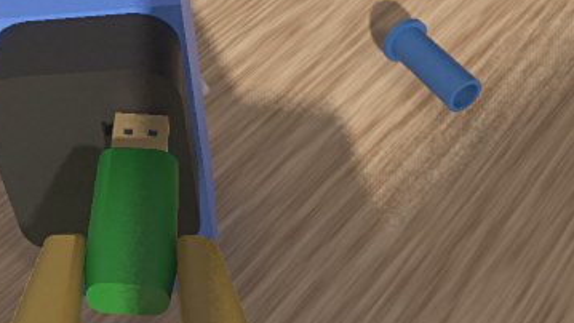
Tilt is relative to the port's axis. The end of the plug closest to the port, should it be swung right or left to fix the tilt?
It should be swung left.
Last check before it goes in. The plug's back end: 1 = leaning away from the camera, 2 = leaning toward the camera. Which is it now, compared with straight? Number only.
2
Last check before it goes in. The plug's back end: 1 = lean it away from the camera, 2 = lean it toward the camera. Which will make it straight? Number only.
1
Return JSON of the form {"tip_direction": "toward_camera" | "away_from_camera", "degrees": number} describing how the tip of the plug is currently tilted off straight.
{"tip_direction": "away_from_camera", "degrees": 7}
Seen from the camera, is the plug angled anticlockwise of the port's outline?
No
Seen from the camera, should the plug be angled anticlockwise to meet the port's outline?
Yes
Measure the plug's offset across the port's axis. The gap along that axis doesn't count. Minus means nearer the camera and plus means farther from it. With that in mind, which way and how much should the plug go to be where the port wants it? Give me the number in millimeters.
+3.0 mm
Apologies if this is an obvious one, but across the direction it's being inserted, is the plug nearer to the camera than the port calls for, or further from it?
nearer
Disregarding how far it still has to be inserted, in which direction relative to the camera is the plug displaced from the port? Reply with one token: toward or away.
toward
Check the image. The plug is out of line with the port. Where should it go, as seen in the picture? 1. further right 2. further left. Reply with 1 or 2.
2
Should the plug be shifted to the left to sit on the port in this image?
Yes
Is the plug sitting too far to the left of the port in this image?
No
